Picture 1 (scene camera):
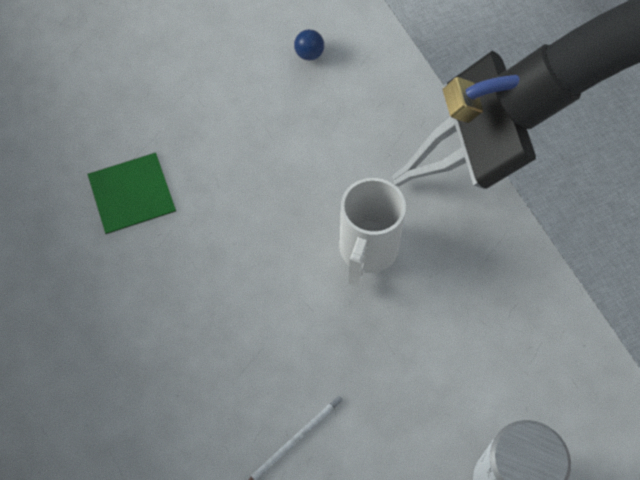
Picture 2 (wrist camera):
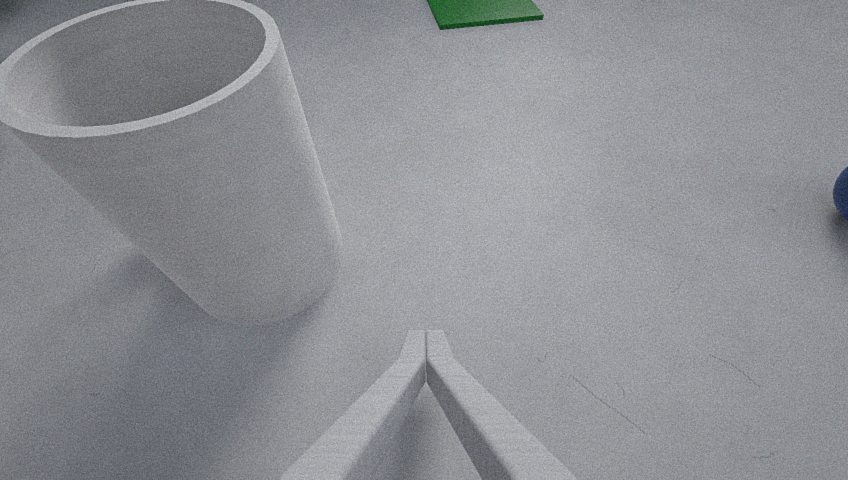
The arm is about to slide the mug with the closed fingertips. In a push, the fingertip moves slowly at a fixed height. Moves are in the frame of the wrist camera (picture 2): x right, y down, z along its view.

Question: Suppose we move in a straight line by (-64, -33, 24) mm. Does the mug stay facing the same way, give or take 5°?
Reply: Yes.

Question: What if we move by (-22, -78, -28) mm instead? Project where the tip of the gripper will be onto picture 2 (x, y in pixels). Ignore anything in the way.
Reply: (353, 102)

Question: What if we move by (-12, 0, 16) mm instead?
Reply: (395, 330)

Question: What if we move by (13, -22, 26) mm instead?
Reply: (455, 276)
